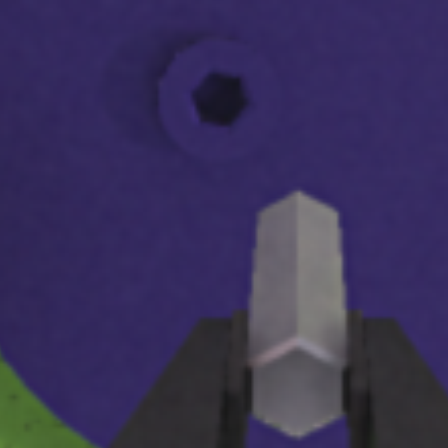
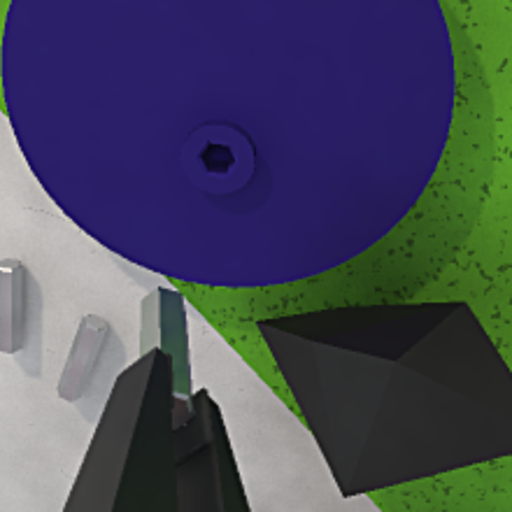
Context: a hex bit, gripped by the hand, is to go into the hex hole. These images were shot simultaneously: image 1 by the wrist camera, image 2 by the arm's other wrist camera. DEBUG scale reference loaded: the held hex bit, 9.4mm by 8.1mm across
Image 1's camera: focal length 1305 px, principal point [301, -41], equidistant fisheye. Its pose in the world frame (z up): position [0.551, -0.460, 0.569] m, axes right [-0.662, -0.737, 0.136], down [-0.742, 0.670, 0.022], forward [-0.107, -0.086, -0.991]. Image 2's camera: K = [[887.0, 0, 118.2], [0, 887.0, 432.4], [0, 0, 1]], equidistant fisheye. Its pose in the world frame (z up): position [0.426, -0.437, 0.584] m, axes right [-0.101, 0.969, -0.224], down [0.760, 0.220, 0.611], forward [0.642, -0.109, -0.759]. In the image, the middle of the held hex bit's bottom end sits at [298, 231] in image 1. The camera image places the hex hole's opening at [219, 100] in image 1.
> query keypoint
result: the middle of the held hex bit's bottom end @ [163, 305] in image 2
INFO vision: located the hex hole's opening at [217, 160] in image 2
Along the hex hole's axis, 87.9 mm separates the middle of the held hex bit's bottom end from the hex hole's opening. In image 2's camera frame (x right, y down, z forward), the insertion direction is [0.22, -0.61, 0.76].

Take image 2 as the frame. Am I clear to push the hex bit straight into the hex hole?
Not yet. Swing the hex bit's tail end 11° to the left and 3° away from the viewer, pivoting on its tip. Twist it 17° anticlockwise, as seen from its tail end. Shift the hex bit 2.9 mm away from the viewer. Then slide it straight in.
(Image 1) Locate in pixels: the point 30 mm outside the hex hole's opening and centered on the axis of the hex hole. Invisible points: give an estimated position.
[234, 126]
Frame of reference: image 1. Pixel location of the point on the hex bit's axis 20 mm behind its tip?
[297, 314]
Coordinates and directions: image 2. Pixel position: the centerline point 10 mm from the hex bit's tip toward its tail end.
[164, 333]
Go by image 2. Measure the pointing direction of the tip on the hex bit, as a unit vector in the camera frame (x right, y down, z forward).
[0.02, -0.63, 0.78]
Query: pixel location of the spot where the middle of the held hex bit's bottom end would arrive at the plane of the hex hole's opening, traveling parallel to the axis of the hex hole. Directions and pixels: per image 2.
[220, 151]
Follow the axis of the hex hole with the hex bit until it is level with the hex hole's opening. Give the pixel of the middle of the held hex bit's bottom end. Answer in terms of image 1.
[229, 114]
